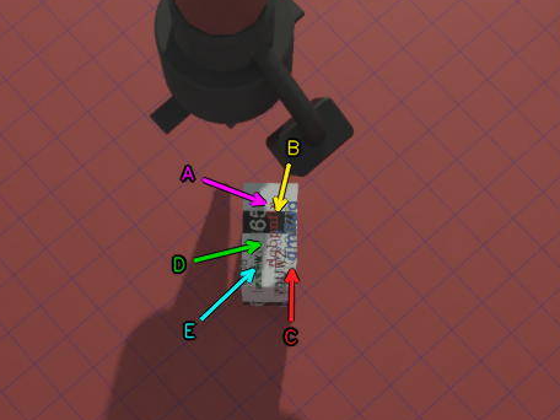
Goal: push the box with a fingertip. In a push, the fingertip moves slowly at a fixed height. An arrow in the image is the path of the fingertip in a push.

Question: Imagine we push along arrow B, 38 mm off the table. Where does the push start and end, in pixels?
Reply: From (288, 165) to (278, 209)

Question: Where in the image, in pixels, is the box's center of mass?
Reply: (269, 246)

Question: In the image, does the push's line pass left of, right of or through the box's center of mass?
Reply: Through it

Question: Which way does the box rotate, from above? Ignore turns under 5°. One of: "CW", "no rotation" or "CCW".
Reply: no rotation
